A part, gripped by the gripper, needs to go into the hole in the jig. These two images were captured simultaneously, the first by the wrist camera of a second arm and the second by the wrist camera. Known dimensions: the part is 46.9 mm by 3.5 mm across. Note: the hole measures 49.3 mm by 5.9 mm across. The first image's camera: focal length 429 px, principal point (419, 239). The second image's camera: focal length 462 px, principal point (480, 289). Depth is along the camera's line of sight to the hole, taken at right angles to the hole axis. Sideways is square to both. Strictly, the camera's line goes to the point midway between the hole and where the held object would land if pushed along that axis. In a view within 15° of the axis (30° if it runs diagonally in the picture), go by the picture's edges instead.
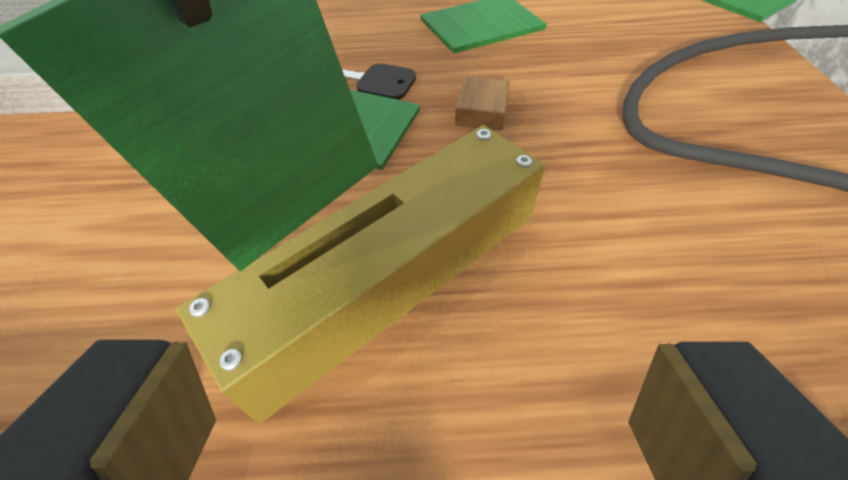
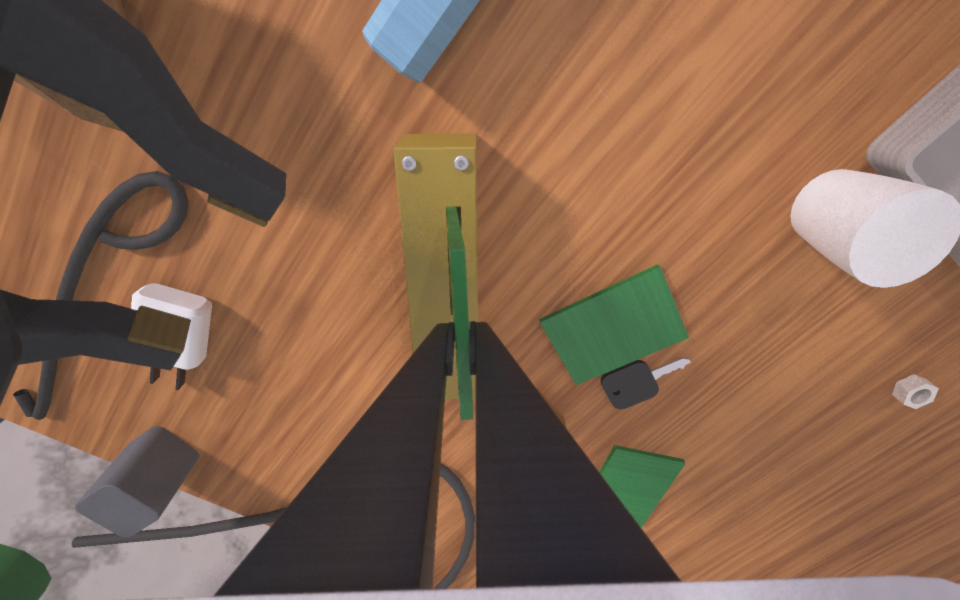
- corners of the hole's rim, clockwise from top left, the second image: (445, 206), (460, 206), (463, 314), (450, 315)
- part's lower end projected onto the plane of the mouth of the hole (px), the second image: (455, 252)
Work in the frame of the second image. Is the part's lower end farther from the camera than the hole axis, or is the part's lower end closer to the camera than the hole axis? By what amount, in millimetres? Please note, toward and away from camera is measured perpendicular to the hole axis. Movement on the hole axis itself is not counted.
5.2 mm closer
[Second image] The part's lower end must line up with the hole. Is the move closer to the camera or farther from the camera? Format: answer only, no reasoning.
farther
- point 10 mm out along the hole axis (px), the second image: (454, 274)
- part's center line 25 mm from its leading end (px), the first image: (267, 145)
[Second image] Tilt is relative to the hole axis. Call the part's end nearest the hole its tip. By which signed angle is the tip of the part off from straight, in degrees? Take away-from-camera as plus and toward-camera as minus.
+9°
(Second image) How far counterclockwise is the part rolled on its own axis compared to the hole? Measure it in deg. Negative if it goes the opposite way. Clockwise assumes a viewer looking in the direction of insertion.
1
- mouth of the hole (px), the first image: (335, 237)
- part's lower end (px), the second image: (454, 267)
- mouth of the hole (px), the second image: (455, 264)
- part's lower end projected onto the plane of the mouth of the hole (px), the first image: (320, 245)
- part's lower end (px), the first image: (310, 213)
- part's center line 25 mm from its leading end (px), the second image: (457, 289)
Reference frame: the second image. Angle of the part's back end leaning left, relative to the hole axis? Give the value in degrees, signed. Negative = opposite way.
-3
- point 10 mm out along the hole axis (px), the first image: (329, 215)
